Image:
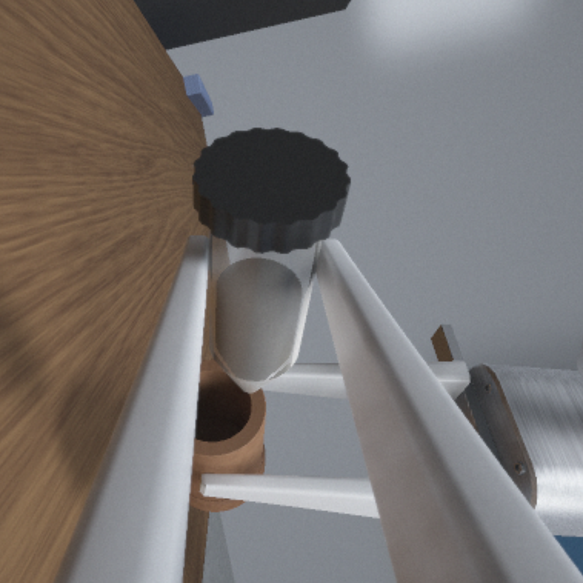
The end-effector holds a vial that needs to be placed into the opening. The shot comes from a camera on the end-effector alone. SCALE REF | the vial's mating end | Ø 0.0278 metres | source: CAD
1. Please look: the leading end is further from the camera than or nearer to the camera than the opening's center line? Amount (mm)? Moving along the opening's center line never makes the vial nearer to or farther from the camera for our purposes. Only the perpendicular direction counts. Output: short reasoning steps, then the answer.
Leading end at [249, 383], opening at [212, 404]
Gap along the axis ≈ 29.4 mm
Pushed straight in, it lands at [247, 425]
Its miss has a component of 21.1 px nearer to the camera
Scale that way ≈ 2.39 px/mm
Offset = 21.1 / 2.39 = 8.8 mm
So: nearer, 8.8 mm
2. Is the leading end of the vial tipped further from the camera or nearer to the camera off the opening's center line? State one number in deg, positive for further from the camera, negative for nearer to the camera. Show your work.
Leading end at [249, 383]
50 mm back along its center line: [259, 288]
If it were straight, that would be at [253, 285]
The difference has a component of 2.6 px nearer to the camera
At about 2.74 px/mm, that's 2.6 / 2.74 = 0.9 mm
Its rear end leans asin(0.9 / 50) = 1° that way, so its leading end points further from the camera
So: 1
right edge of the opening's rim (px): [251, 404]
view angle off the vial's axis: 31°
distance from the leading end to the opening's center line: 16.2 mm
